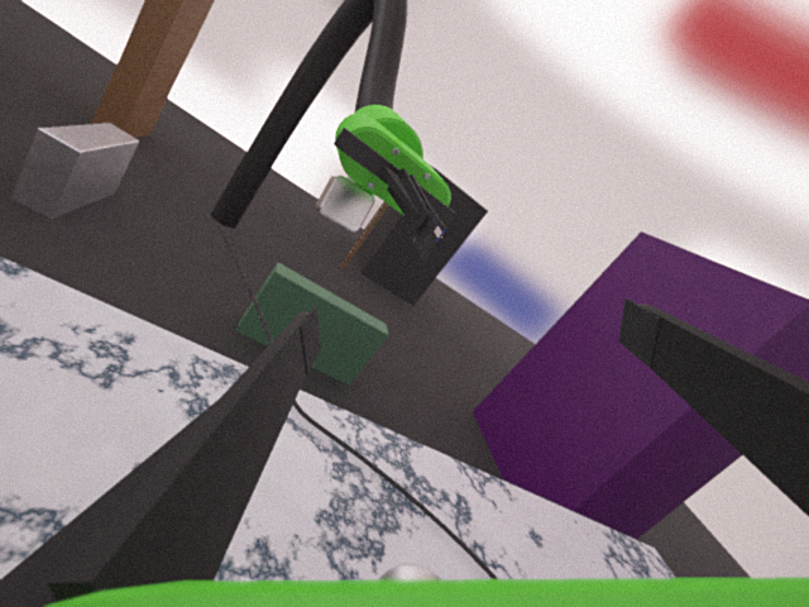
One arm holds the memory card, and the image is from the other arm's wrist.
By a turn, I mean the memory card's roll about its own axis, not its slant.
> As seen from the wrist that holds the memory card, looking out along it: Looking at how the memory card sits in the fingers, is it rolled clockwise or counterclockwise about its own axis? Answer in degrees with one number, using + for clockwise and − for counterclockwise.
6.2
